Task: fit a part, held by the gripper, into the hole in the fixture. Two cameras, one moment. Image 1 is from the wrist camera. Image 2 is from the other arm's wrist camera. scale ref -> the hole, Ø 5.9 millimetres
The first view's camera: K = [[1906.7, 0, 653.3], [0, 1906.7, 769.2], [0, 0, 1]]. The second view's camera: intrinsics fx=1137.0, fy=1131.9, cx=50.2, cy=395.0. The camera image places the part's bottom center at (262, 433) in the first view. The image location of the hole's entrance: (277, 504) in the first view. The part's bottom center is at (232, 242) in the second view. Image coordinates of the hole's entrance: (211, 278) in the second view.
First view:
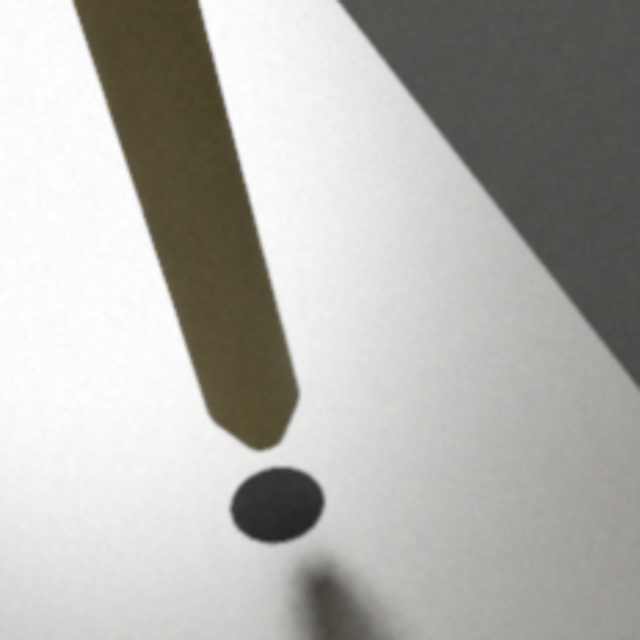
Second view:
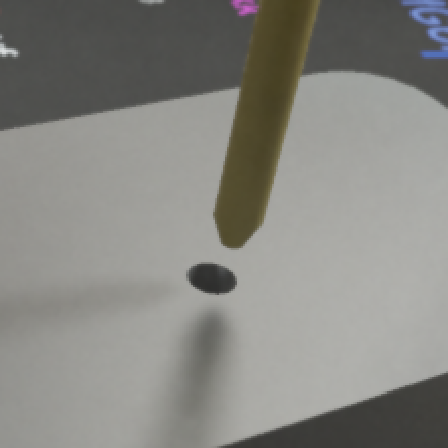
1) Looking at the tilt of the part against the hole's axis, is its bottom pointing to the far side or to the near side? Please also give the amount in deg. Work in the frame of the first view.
0°

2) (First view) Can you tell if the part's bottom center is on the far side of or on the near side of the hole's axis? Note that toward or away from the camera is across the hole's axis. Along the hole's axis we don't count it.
far side

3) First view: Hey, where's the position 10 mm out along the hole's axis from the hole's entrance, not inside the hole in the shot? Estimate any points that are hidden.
(246, 400)

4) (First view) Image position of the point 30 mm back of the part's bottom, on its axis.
(142, 21)

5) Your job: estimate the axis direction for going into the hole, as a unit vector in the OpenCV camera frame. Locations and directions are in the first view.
[0.00, 0.47, 0.88]

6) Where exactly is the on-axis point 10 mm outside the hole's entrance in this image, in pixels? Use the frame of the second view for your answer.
(228, 206)

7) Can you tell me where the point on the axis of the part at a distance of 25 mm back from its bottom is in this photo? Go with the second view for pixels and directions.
(281, 33)

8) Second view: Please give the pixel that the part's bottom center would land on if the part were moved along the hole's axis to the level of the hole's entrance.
(223, 279)

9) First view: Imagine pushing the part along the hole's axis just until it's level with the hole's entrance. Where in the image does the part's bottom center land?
(278, 486)
